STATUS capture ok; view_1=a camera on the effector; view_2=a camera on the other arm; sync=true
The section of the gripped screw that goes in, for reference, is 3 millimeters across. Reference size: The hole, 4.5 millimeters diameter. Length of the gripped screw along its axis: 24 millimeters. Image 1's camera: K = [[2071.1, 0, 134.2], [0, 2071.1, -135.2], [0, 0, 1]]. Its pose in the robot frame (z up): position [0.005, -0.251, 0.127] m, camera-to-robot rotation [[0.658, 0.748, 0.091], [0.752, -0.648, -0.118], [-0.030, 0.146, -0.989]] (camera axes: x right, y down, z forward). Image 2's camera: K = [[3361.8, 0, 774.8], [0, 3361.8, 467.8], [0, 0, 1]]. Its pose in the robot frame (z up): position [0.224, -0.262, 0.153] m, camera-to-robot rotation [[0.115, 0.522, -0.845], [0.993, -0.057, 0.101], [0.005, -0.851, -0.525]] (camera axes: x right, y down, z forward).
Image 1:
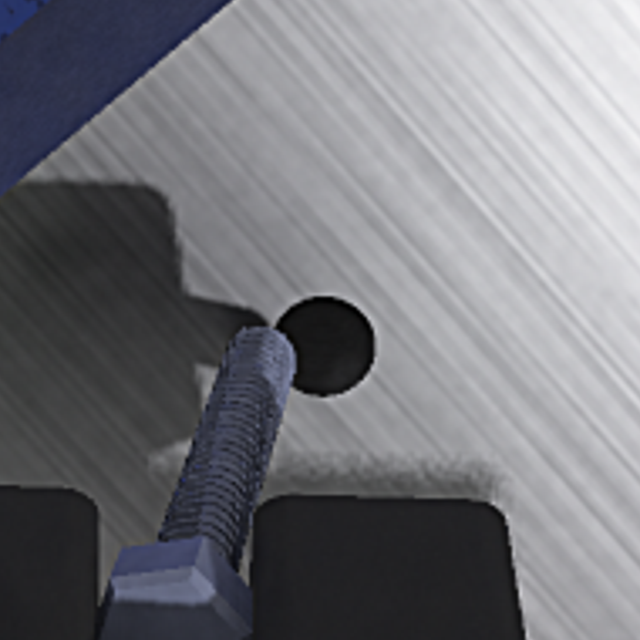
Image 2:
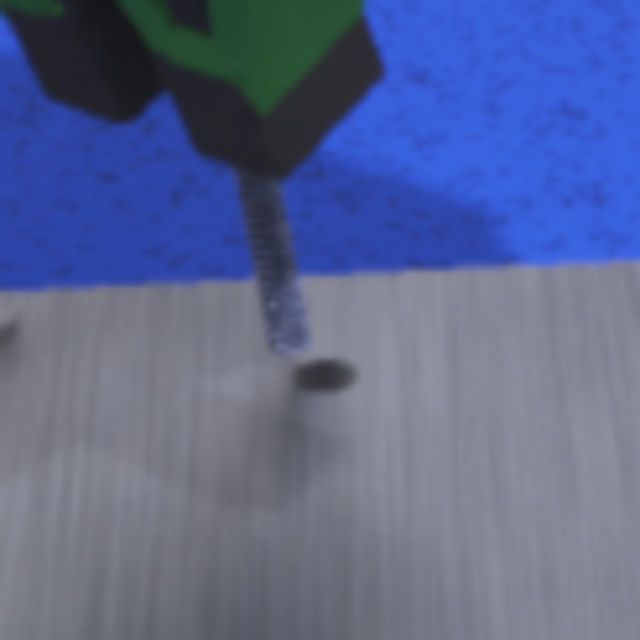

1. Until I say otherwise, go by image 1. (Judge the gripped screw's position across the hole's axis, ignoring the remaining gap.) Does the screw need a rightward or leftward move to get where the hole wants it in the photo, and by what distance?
Rightward, 3 mm
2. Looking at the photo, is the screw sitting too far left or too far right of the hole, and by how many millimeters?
Too far left, 3 mm
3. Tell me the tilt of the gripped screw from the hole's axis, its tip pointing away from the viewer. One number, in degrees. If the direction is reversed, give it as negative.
1
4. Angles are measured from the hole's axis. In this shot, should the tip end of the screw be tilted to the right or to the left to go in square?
It should be tilted to the left.
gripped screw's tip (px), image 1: (261, 358)
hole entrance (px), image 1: (323, 346)
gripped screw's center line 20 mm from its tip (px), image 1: (185, 591)
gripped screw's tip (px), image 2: (291, 346)
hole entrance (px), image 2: (323, 376)
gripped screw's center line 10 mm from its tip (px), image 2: (262, 205)
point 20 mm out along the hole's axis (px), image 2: (302, 96)
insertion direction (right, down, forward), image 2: [0.00, 0.85, 0.52]
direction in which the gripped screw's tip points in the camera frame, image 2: [0.12, 0.89, 0.45]
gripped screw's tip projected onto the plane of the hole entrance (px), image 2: (292, 364)
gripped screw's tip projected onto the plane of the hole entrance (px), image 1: (260, 345)
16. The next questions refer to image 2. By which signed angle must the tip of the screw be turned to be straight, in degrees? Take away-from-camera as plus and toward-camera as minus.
+6°
